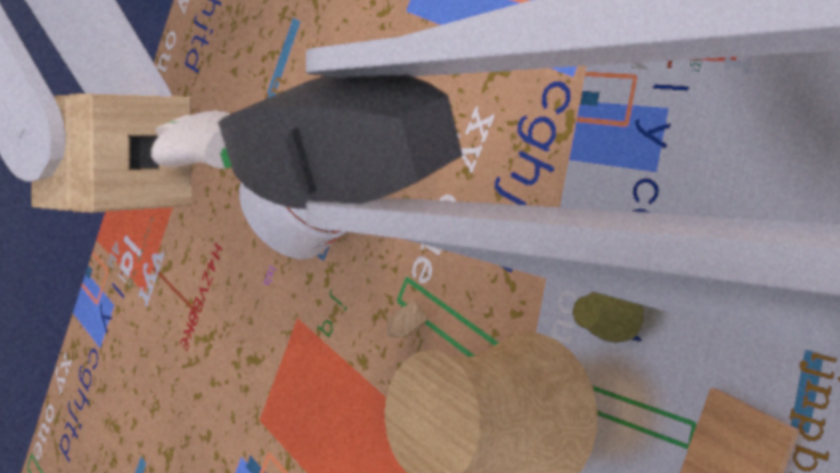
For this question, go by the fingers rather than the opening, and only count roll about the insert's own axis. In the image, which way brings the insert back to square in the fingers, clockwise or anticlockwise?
clockwise

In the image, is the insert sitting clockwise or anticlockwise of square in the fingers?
anticlockwise

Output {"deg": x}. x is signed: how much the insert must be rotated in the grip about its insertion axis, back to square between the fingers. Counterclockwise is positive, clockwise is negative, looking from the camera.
{"deg": -20.4}

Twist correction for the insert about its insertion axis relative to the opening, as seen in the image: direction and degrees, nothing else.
clockwise 20.4°

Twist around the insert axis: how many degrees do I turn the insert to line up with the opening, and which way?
20.4°, clockwise

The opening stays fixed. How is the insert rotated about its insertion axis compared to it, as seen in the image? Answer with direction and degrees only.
counterclockwise 20.4 degrees

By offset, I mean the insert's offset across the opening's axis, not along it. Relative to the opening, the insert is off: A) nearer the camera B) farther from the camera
B

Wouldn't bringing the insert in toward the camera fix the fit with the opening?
Yes

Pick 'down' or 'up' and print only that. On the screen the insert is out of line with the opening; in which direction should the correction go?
down

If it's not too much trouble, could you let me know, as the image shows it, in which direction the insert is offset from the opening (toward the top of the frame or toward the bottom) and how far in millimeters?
Toward the top of the frame, 2.4 mm
